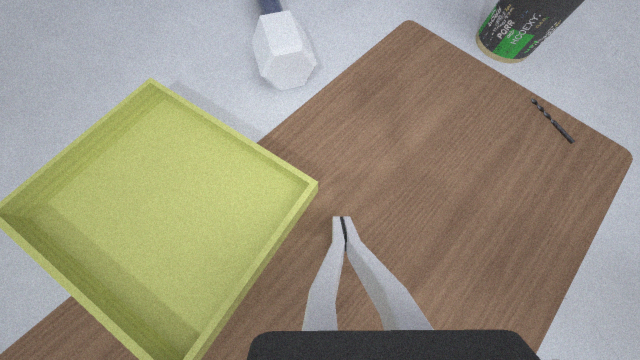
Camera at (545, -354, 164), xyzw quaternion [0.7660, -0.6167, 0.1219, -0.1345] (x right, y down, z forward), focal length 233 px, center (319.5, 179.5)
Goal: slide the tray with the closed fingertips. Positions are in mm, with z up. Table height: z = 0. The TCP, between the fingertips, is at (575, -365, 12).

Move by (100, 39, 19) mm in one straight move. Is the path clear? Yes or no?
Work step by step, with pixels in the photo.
Path of the gripper's tip: (341, 224) to (316, 76)
Height above the table: 12 mm to 31 mm
Nothing is in the way.
Answer: Yes
